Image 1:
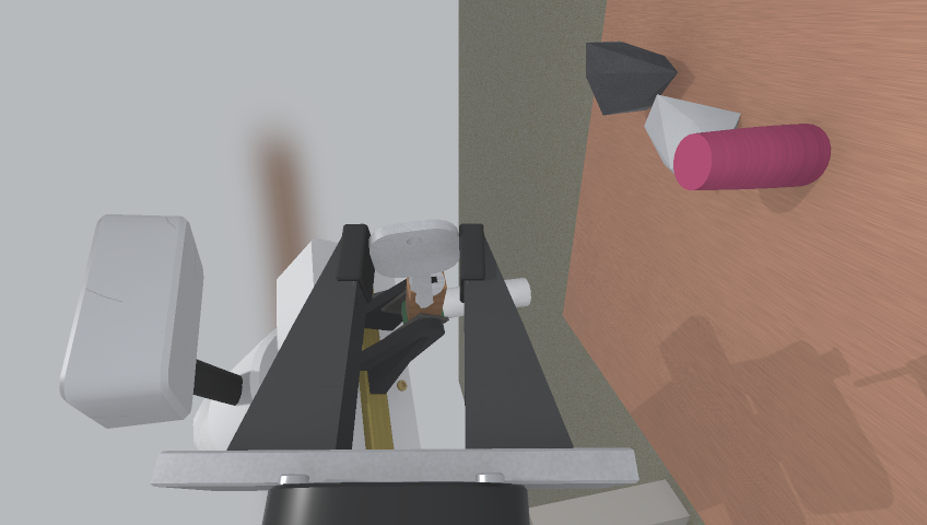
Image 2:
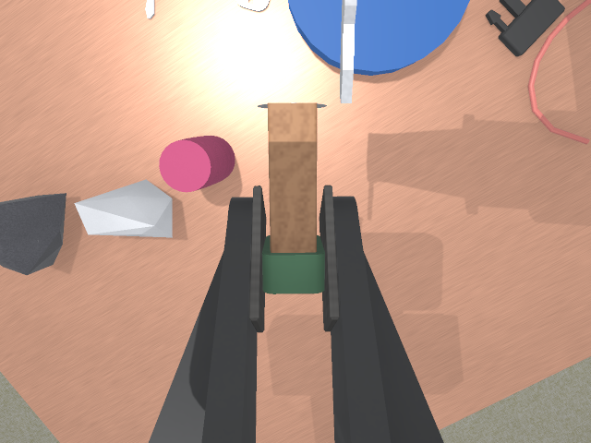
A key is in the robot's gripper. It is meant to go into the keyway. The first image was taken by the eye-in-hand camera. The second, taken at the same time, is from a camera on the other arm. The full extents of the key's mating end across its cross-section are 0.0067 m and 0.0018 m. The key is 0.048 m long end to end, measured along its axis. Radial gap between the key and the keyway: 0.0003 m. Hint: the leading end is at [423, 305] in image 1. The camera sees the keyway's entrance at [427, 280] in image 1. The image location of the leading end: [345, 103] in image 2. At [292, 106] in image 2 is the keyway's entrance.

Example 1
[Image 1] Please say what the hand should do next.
Tilt the key's back end 6° right, pivoting on its leading end. Roll it 3° counterclockwise, as seen from its back end. Move the key 9.8 mm away from the camera. Then slide it straight in.
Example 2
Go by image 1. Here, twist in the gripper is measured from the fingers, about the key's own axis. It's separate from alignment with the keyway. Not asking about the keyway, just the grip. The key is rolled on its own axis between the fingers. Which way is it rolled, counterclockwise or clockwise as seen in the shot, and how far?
Counterclockwise, 9°
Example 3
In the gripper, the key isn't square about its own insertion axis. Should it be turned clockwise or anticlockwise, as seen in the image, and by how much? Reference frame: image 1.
clockwise, 9°
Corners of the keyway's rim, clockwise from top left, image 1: [416, 278], [436, 276], [437, 282], [417, 285]
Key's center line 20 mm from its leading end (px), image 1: [419, 278]
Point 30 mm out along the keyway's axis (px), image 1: [433, 232]
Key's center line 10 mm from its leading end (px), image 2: [347, 40]
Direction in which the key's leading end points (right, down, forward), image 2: [0.00, 0.95, 0.30]
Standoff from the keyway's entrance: 0.3 mm
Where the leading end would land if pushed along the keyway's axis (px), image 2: [345, 104]
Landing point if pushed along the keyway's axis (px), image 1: [423, 305]
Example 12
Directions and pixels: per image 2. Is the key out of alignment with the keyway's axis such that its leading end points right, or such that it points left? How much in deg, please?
0°
